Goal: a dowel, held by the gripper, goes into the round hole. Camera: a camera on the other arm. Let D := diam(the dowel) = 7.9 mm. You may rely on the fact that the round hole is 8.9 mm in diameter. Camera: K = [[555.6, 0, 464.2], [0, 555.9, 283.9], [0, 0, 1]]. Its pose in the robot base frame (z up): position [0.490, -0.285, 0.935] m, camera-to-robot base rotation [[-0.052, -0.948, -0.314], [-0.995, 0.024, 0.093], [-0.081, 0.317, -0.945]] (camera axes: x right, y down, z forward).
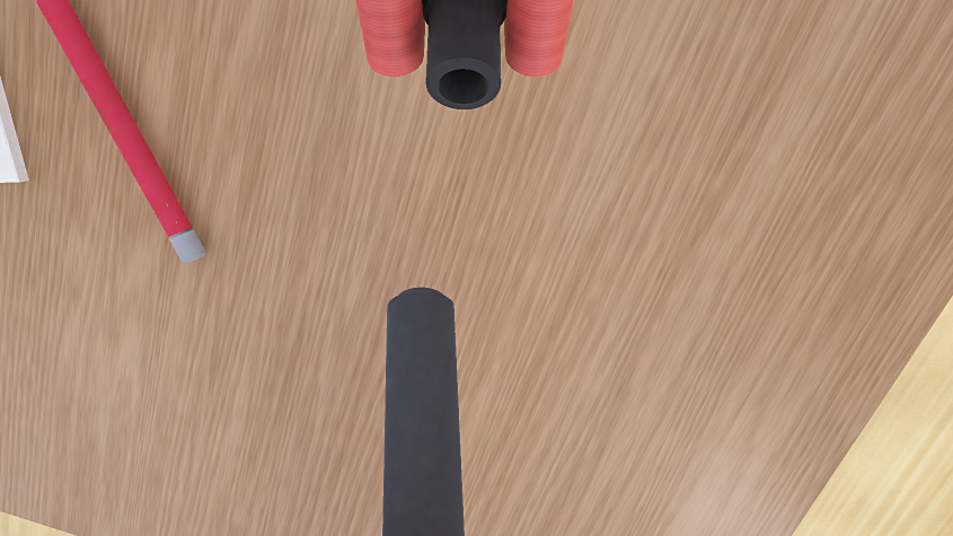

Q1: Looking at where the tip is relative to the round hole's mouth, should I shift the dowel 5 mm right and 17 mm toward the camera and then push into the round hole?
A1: Not yet. That move goes the wrong way. Tilt the dowel's tail end 3° left and 9° away from the camera, pivoting on its tip. Move the dowel 5 mm right and 17 mm away from the camera. Then push it straight in.
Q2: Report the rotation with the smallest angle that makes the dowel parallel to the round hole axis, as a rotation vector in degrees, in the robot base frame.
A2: [-3, -8, -3]
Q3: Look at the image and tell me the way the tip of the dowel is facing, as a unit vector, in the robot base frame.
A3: [0.68, 0.07, -0.73]
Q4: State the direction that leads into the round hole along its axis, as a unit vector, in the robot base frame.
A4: [0.78, 0.00, -0.63]
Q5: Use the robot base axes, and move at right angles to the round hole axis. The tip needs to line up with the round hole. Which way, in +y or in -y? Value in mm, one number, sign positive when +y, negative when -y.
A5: -3
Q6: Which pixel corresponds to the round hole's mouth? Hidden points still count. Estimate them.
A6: (463, 87)
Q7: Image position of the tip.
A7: (420, 298)
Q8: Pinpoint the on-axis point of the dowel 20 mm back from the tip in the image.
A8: (422, 472)
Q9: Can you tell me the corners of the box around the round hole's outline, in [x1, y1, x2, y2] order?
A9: [438, 69, 488, 103]
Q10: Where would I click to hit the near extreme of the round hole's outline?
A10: (464, 69)
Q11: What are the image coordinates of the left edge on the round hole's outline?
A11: (438, 86)
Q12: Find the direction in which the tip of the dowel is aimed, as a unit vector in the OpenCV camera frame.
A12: [-0.05, -0.87, 0.49]
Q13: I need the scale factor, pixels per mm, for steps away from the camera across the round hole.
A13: 3.9
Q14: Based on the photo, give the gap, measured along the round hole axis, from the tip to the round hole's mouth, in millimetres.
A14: 45 mm
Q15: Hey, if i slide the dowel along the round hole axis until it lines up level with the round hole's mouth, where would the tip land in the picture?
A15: (432, 8)
